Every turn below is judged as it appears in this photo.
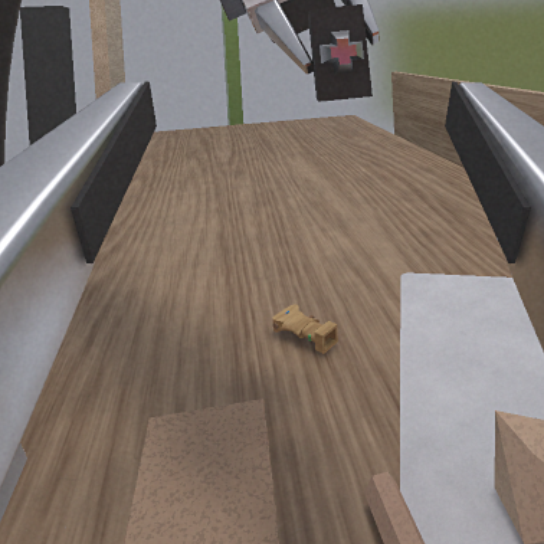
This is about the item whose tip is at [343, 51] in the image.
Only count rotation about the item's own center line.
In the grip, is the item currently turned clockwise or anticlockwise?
Clockwise
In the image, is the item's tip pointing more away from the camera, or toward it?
Toward
